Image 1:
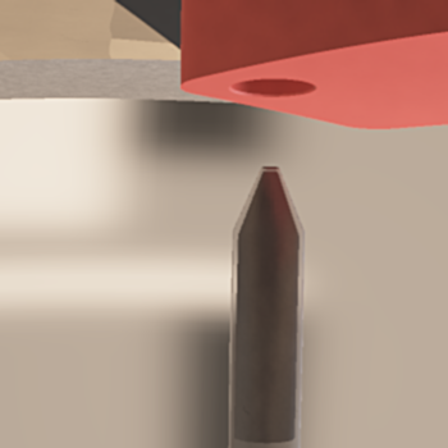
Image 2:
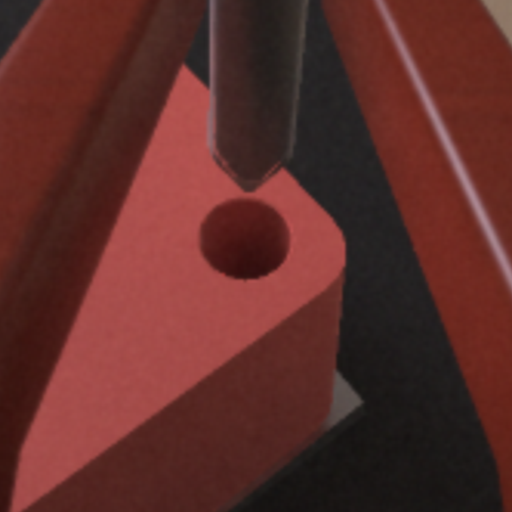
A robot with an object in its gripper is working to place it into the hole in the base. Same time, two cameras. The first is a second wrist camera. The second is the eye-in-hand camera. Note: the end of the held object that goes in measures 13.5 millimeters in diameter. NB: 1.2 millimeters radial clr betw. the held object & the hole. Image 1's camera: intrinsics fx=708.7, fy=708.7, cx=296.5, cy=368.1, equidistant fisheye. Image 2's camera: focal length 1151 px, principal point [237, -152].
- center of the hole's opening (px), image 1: [272, 88]
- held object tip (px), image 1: [270, 167]
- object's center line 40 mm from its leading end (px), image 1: [265, 380]
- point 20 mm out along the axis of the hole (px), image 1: [273, 191]
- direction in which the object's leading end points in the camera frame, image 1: [0.02, -1.00, -0.08]
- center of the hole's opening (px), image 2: [246, 237]
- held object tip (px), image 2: [248, 183]
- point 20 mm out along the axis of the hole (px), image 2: [246, 164]
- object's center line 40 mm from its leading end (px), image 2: [257, 30]
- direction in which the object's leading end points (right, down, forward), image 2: [-0.02, 0.74, 0.68]
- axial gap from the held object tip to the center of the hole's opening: 15.5 mm
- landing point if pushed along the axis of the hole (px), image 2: [248, 239]
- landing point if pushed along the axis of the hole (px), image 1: [270, 88]
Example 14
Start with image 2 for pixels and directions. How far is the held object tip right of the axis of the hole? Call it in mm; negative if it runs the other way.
0.5
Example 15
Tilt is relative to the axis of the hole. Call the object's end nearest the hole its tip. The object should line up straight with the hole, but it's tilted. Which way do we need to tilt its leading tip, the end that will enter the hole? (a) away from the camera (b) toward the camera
b
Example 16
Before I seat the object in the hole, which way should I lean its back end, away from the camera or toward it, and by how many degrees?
Away from the camera, by 5 degrees.
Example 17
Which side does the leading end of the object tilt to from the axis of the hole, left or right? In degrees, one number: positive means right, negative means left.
-2
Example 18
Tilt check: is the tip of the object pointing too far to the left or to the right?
left
